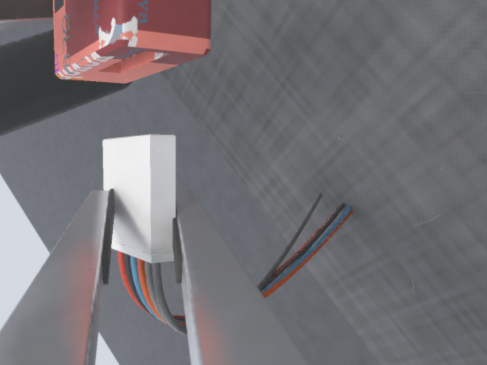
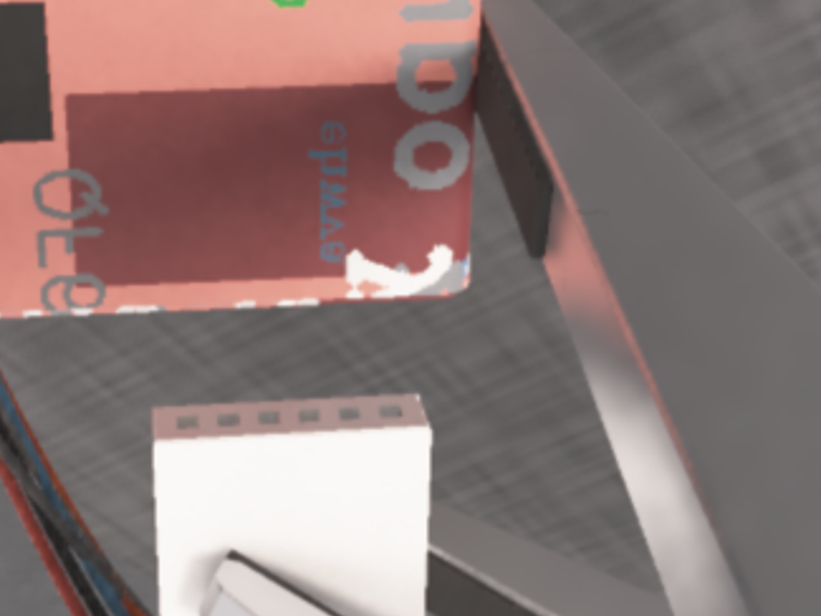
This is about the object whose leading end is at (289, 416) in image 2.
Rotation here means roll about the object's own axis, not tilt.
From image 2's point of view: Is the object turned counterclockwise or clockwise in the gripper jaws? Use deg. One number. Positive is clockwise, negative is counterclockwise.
-26
